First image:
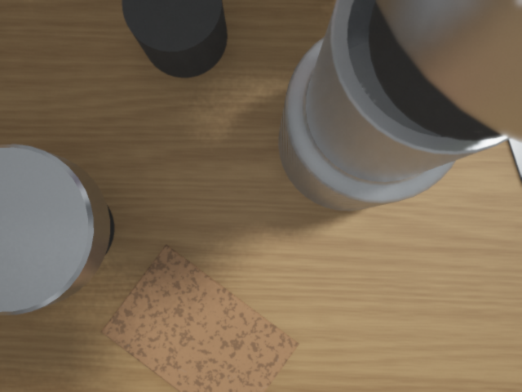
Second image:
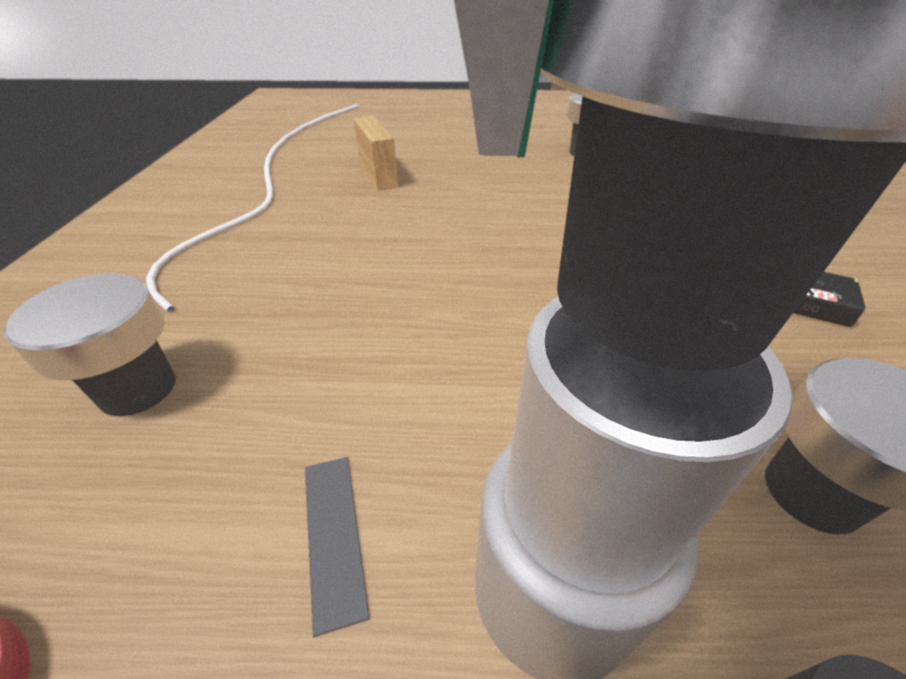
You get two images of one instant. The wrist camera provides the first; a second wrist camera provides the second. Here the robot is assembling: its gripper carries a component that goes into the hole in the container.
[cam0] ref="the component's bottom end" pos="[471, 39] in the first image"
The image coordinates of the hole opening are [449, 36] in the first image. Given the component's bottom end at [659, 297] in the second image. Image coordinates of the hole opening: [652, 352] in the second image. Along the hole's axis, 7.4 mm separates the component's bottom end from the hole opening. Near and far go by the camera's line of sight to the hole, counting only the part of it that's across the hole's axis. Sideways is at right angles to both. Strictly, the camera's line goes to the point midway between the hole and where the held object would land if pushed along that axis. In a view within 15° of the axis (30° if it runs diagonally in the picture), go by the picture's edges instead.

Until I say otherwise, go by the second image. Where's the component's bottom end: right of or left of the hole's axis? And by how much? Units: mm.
1.8 mm left
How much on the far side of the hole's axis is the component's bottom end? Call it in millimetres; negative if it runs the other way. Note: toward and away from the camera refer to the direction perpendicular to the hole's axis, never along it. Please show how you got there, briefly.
The second image: bottom at [659, 297], hole at [652, 352]
The first image: bottom at [471, 39], hole at [449, 36]
Let g be the gap along the axis, d the offset away from the second image's camera, and s the offset to the right in the second image
s ≈ -1.8 mm
In the second image it looks 7.4 mm out along the axis: 0.78 g + 0.63 d + 0.01 s = 7.4
In the first image it looks 1.6 mm out along the axis: 0.48 g - 0.85 d - 0.2 s = 1.6
Solving: g = 7.3 mm, d = 2.7 mm
Final answer: 2.7
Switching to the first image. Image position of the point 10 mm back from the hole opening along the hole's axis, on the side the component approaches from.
[477, 7]
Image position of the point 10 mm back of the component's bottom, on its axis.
[506, 6]
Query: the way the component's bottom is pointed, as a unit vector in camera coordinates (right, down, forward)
[0.00, 0.07, 1.00]
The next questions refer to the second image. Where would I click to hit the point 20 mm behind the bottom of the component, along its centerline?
[715, 151]
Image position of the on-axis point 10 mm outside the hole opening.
[675, 297]
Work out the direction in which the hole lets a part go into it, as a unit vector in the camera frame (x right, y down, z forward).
[0.00, 0.74, 0.67]
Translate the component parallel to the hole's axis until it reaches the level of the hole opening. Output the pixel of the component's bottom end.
[643, 337]
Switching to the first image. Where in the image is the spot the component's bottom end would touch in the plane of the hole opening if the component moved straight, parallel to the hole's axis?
[451, 57]
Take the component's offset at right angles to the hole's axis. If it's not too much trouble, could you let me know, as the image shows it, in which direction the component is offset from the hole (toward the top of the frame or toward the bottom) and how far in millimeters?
Toward the bottom of the frame, 3.3 mm
